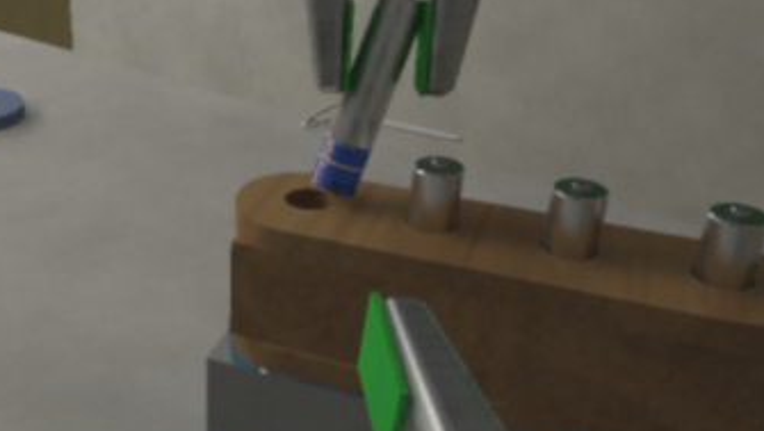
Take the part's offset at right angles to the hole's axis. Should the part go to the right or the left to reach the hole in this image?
The left
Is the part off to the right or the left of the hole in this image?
The right
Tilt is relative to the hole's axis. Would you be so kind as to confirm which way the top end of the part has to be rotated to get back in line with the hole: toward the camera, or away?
Toward
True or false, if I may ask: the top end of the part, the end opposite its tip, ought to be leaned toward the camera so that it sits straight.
True
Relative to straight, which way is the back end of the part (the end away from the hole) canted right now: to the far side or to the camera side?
Far side
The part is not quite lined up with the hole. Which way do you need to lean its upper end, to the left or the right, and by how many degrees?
To the left, 16°
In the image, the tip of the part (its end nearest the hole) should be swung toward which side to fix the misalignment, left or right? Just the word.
right
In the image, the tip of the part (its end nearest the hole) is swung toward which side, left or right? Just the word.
left
